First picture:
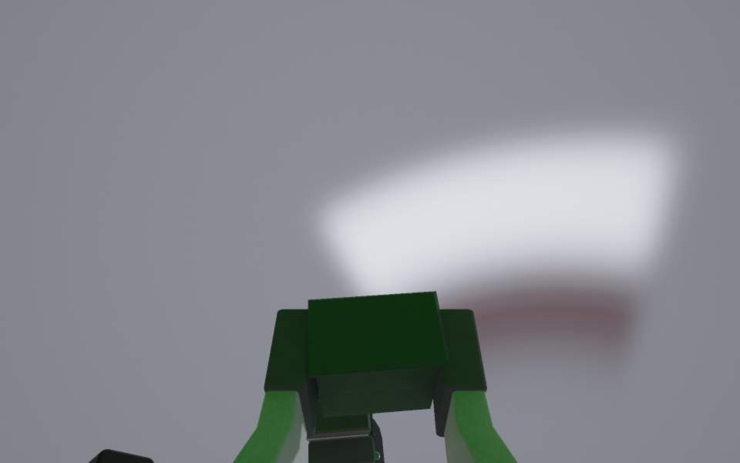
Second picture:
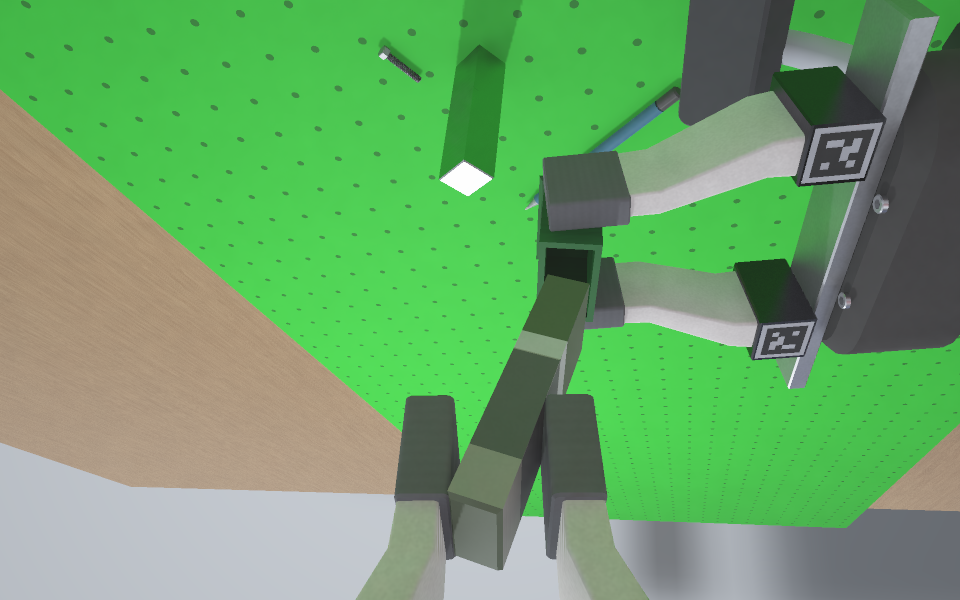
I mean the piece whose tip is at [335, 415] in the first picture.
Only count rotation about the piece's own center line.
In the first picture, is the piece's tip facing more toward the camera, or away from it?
toward

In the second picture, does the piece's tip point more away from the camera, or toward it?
away
